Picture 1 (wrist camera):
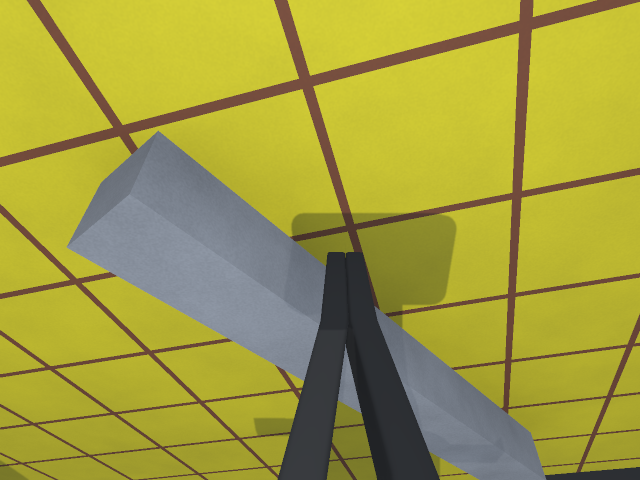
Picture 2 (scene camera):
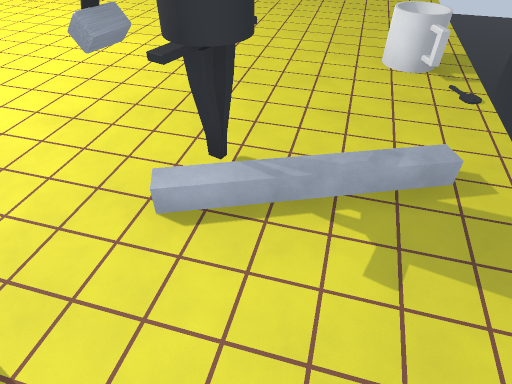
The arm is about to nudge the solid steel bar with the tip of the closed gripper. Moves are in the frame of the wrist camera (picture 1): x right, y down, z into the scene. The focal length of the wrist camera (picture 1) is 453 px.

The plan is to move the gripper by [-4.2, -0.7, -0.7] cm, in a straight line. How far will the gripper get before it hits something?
About 1.8 cm

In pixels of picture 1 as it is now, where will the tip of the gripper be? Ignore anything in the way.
[189, 245]

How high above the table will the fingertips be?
2.2 cm
